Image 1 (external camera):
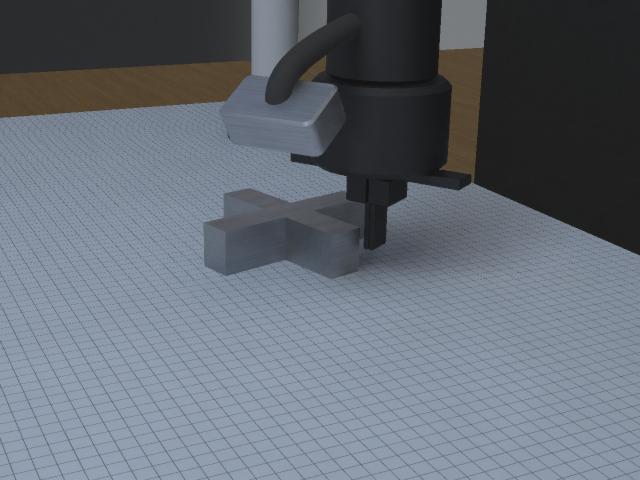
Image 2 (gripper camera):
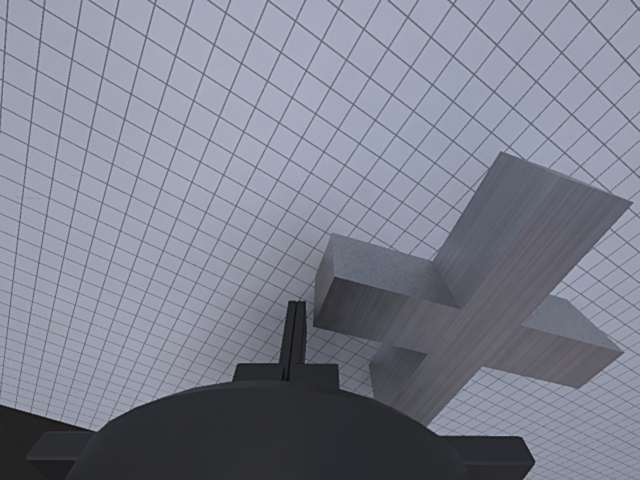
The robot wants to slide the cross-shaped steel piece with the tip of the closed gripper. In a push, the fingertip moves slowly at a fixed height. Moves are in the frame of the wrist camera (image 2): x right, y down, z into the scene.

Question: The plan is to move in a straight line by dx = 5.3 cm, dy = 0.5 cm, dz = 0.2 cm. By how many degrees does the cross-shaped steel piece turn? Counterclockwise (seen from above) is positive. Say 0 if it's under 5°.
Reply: 0

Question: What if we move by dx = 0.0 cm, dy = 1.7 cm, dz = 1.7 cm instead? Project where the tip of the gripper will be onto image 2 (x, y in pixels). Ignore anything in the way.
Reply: [300, 344]

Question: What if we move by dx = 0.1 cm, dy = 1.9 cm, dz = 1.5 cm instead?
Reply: [302, 348]

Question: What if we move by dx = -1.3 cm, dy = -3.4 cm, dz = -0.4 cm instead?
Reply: [263, 230]

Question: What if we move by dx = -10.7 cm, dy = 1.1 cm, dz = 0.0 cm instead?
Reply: [32, 342]

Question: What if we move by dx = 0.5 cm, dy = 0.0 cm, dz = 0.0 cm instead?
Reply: [310, 316]

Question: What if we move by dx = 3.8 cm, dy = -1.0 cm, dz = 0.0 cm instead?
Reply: [393, 292]
